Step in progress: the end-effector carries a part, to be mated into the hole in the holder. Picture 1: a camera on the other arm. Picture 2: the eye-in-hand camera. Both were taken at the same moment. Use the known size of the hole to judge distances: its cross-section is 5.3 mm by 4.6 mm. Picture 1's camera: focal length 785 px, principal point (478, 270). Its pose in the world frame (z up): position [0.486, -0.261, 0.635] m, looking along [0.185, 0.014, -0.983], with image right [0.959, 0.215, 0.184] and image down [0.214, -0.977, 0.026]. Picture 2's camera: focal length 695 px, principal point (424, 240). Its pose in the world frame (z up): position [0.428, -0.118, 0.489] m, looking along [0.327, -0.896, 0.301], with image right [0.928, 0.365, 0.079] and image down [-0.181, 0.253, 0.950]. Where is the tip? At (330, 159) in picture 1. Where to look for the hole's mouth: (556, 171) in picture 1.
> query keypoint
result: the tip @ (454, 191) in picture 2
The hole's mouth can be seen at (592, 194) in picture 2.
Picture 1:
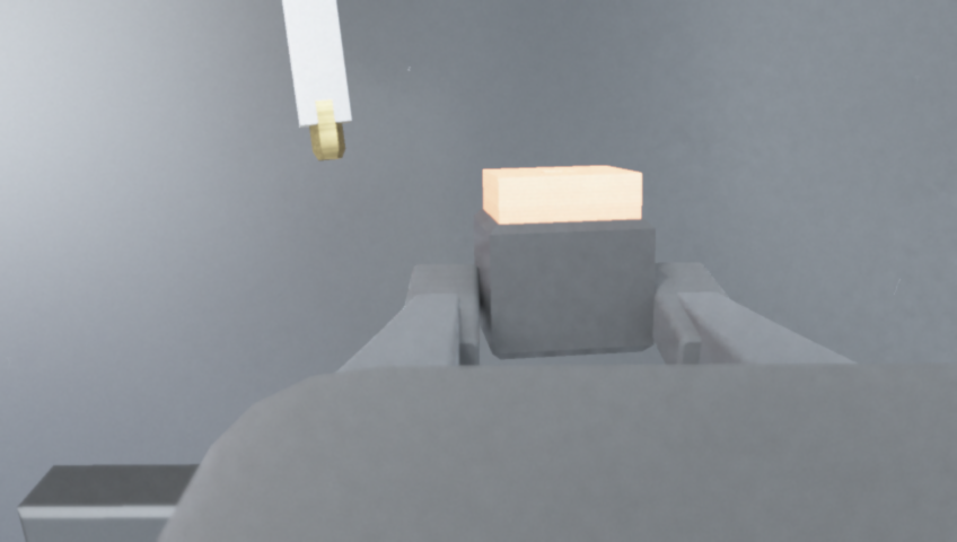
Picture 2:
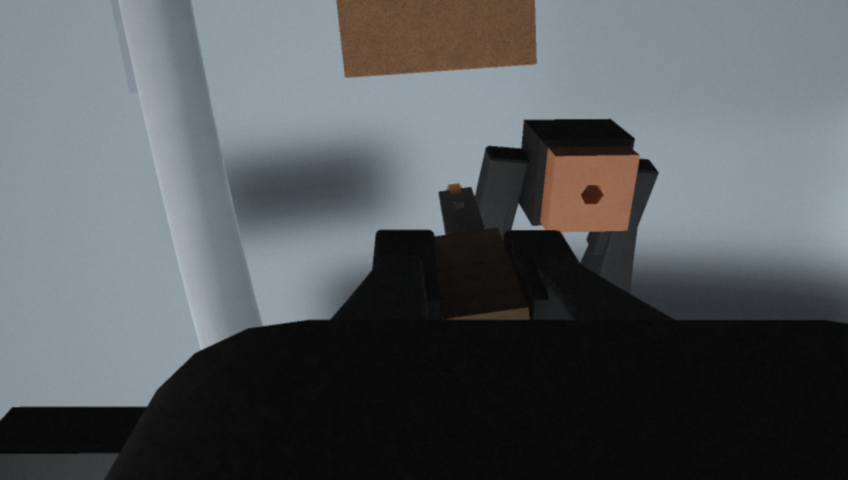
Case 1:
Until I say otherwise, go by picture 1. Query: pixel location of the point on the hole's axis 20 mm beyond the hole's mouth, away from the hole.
(555, 22)
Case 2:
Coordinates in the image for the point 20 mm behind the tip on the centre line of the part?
(310, 11)
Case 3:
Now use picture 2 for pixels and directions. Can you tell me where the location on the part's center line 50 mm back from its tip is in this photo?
(479, 292)
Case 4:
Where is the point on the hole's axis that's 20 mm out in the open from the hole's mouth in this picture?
(626, 233)
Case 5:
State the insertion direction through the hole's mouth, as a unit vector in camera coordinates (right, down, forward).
[-0.11, -0.44, 0.89]
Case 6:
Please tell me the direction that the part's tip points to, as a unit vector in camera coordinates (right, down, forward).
[-0.03, -0.36, 0.93]
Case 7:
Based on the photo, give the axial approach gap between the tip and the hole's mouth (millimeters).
2.5 mm
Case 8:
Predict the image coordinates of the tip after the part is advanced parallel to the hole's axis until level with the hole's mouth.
(452, 186)
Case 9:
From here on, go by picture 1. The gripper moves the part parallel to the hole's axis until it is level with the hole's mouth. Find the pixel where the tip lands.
(331, 177)
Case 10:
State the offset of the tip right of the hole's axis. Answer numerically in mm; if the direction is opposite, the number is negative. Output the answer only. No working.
-31.4
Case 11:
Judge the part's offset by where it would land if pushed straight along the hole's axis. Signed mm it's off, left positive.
31.4 mm
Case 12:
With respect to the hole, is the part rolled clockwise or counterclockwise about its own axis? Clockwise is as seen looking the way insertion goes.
counterclockwise
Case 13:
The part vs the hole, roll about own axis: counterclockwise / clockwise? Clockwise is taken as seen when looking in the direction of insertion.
counterclockwise
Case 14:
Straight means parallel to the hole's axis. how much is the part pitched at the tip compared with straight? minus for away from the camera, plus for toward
+5°
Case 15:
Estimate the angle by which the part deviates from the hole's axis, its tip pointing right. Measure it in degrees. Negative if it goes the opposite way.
5
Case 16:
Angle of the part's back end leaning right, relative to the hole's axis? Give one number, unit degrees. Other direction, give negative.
-5
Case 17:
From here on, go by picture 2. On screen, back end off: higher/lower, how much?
Higher, 5°
